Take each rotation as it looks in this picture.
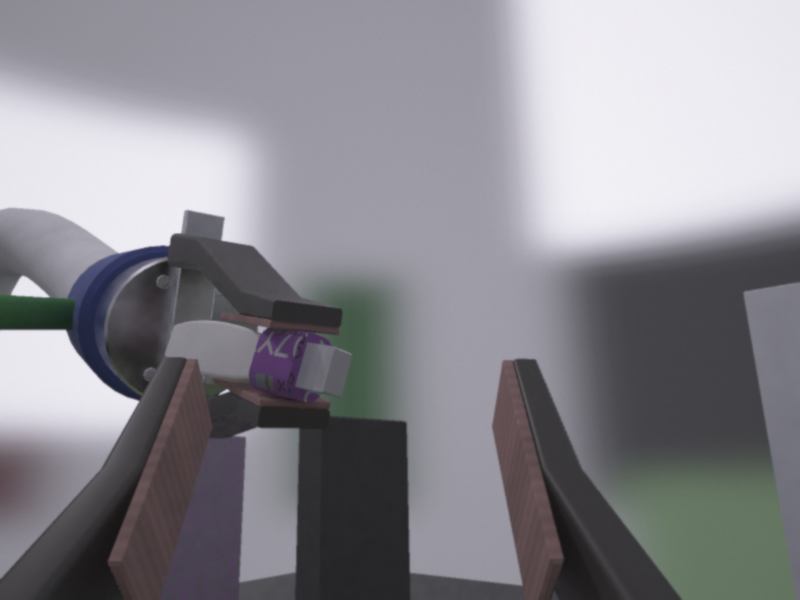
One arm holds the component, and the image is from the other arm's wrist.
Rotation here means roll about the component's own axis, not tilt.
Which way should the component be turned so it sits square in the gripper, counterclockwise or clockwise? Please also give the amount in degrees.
12° counterclockwise
